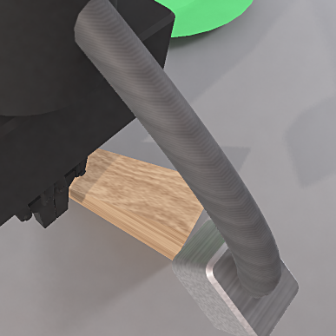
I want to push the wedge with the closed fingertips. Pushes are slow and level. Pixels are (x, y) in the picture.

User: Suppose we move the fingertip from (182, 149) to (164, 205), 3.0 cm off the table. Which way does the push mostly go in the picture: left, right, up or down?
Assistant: down

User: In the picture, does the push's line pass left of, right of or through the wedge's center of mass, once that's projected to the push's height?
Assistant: Right of it

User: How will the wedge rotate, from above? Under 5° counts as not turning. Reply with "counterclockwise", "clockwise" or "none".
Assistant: clockwise
